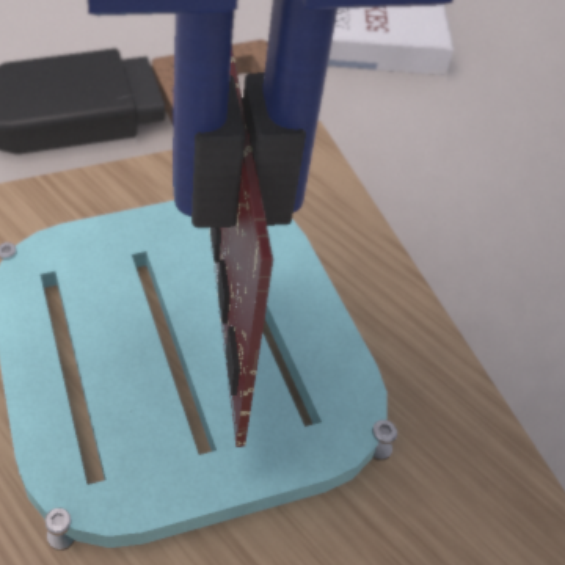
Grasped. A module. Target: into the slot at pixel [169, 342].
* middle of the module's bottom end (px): (225, 328)
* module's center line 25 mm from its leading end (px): (233, 242)
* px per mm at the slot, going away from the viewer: 4.1
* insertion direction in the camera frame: [0.01, 0.72, 0.69]
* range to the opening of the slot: 17.2 cm
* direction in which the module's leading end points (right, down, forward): [0.01, 0.73, 0.69]
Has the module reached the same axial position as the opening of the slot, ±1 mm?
no
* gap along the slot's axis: 13 mm
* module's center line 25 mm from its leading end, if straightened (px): (233, 242)
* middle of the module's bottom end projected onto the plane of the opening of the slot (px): (221, 366)
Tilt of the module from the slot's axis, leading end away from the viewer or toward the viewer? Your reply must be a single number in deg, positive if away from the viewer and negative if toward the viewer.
0
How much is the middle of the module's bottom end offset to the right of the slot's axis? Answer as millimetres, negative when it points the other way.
11
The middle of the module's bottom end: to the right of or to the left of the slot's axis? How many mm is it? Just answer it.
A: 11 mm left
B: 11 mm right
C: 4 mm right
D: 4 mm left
B
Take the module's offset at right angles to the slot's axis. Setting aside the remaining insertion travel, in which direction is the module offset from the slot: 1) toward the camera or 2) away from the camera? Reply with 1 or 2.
1
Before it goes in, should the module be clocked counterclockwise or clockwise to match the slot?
counterclockwise
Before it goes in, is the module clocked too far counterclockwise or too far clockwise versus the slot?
clockwise
